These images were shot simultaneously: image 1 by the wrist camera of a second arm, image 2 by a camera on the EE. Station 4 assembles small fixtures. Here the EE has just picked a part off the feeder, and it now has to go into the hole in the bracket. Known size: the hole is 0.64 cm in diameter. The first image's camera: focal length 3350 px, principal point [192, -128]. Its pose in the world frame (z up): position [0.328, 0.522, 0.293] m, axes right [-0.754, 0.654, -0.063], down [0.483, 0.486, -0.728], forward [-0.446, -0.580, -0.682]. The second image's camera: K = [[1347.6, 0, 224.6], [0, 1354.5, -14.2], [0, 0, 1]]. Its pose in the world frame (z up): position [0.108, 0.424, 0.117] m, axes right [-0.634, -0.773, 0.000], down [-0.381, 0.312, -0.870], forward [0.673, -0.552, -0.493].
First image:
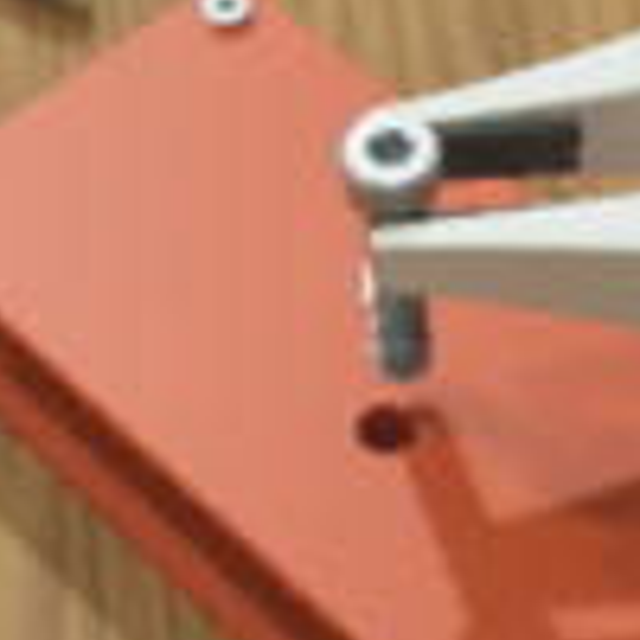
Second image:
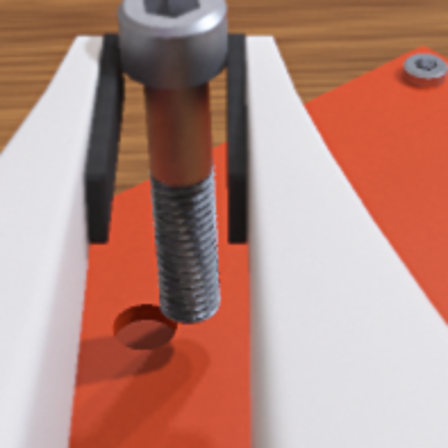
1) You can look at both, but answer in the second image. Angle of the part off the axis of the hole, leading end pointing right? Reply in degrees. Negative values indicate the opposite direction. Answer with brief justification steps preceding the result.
Leading end at [190, 304]
30 mm back along its center line: [173, 35]
If it were straight, that would be at [185, 38]
The difference has a component of 12.1 px left
At about 11.68 px/mm, that's 12.1 / 11.68 = 1.0 mm
Its rear end leans asin(1.0 / 30) = 2° that way, so its leading end points right
Answer: +2

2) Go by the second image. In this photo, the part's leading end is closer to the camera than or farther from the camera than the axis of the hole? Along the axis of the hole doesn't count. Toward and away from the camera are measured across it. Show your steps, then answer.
The second image: leading end at [190, 304], hole at [144, 326]
The first image: leading end at [402, 361], hole at [386, 428]
Let g be the gap along the axis, d the offset away from the second image's camera, and s the offset to the right in the second image
s ≈ 4.5 mm
In the second image it looks 1.8 mm out along the axis: 0.72 g + 0.69 d - 0.02 s = 1.8
In the first image it looks 1.9 mm across the axis (right is positive): -1.0 d - 0.1 s = 1.9
Solving: g = 4.9 mm, d = -2.4 mm
Answer: closer

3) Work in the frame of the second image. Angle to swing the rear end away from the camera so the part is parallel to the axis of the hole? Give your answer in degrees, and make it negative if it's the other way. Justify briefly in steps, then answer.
If it were straight, the part would be seen about 47° from end-on
It's seen about 48° from end-on
Its rear end leans 48 - 47 = 1° farther from the camera, so its leading end points closer to the camera
Answer: -1
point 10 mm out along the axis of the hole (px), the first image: [384, 366]
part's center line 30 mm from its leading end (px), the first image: [391, 169]
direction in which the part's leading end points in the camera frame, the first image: [0.08, 0.70, 0.71]
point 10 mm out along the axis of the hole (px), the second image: [141, 248]
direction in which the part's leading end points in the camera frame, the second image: [0.04, 0.88, 0.48]
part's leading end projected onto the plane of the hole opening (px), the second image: [190, 341]
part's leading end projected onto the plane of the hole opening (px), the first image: [403, 390]

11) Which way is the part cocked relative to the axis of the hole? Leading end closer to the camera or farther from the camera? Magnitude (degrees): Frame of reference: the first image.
farther, 2 degrees

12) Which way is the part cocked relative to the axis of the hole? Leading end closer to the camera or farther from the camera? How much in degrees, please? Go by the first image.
farther, 2 degrees
